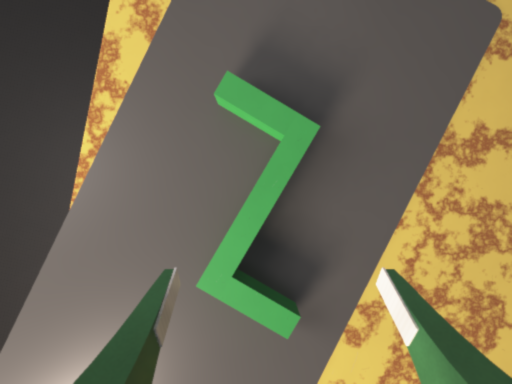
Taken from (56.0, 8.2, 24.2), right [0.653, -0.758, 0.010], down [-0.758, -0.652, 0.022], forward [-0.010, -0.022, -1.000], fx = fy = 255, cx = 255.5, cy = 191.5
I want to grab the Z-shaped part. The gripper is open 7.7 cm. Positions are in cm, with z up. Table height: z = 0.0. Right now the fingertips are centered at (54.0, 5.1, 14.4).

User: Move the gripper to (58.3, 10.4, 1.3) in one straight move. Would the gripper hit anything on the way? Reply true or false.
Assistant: true

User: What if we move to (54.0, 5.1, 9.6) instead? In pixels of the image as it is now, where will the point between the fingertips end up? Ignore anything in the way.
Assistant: (270, 246)

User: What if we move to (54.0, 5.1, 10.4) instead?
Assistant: (271, 249)

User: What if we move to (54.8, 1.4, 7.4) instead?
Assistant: (318, 267)

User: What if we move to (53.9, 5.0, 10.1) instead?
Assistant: (271, 252)

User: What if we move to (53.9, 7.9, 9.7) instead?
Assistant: (232, 216)

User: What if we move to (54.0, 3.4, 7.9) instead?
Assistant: (289, 257)

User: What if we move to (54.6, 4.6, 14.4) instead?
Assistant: (299, 273)

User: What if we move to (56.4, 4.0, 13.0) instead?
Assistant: (330, 241)
